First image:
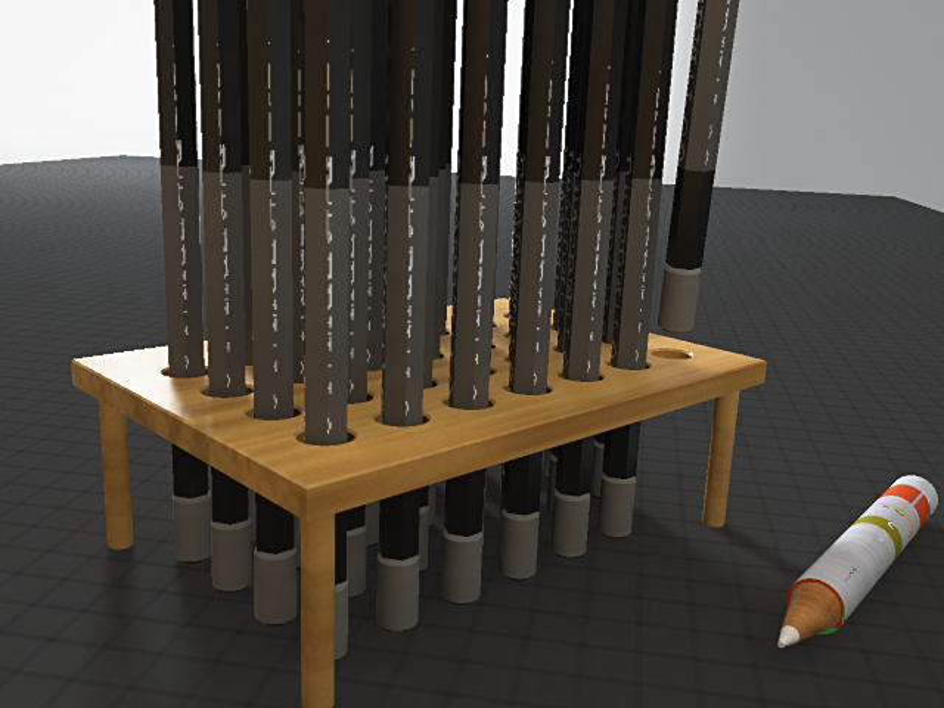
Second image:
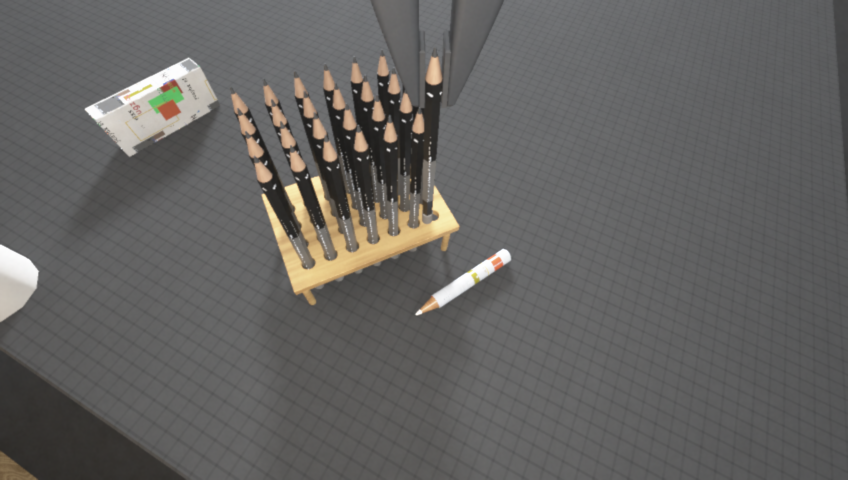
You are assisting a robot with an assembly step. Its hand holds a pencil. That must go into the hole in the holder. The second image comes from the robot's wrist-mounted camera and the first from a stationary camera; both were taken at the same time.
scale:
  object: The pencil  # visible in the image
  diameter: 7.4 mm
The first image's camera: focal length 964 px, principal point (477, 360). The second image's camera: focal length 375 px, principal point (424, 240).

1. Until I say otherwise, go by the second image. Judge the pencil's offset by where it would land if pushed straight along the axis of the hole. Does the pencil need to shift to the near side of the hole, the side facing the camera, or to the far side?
far

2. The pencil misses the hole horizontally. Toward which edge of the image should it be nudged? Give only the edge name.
right

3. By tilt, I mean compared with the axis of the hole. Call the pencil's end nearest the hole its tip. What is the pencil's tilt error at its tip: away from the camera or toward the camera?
The tip is off by 8° away from the camera.
